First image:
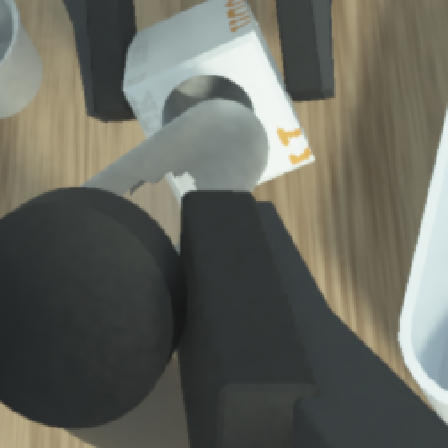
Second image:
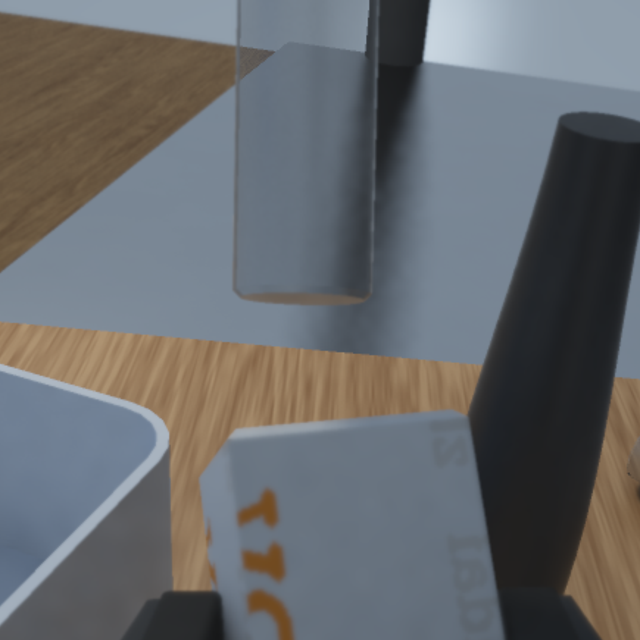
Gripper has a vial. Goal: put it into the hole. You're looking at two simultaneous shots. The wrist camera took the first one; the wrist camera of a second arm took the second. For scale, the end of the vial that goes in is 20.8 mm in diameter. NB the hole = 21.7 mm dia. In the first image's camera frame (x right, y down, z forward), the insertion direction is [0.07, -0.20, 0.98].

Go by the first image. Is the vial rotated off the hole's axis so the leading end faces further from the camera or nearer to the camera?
Further
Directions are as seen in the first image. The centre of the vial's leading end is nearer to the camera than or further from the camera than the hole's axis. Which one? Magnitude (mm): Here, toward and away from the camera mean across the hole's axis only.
Nearer, 1 mm
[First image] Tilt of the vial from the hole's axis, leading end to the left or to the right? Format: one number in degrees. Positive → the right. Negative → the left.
+10
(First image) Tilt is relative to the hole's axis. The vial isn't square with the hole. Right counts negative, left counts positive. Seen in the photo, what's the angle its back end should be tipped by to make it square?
-10°
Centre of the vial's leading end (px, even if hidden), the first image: [220, 147]
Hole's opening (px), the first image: [208, 119]
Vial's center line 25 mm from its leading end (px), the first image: [201, 167]
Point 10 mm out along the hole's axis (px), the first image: [210, 133]
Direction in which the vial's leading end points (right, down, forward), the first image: [0.26, -0.02, 0.96]
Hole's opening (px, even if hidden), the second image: [334, 435]
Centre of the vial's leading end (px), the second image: [302, 299]
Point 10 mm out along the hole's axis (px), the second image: [325, 369]
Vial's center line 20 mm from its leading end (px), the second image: [305, 163]
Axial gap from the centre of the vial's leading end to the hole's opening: 21 mm
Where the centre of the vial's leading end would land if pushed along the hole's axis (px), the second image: [321, 437]
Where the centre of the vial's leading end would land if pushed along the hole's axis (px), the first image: [216, 116]
